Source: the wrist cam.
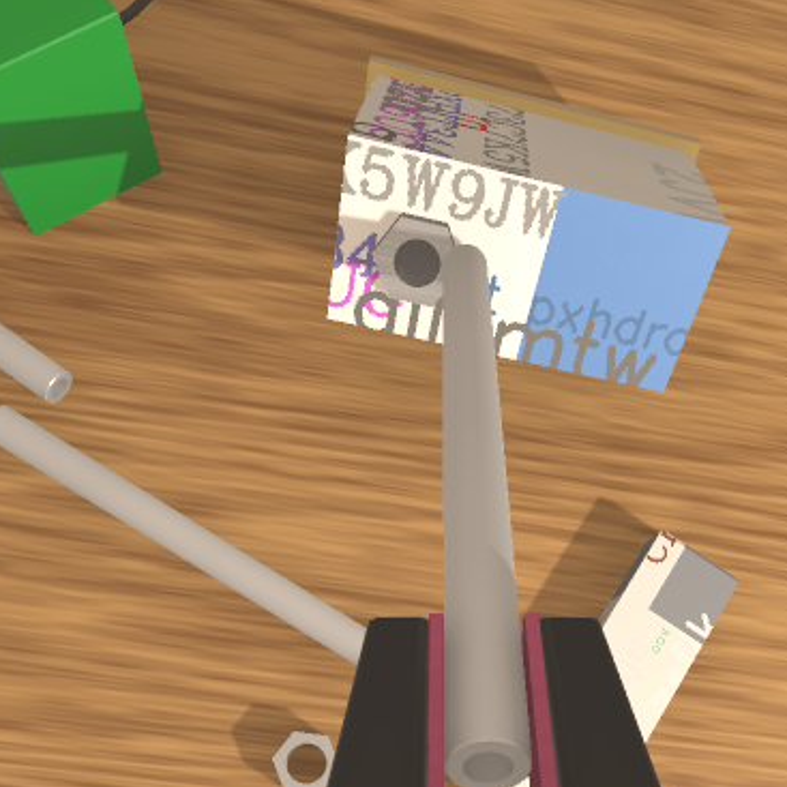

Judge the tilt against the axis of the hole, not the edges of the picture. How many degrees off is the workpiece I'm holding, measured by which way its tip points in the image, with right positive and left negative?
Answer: -3°
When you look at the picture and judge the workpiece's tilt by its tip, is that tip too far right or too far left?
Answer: The tip is too far left.
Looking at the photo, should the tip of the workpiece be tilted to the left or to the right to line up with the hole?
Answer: To the right.
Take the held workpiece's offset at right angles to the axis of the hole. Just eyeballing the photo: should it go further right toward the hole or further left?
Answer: It should go further left.
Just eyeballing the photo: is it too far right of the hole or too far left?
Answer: It's too far right.
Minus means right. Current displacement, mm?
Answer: -8.9 mm
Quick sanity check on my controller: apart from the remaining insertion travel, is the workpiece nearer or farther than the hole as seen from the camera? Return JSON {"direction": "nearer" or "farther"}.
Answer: {"direction": "nearer"}
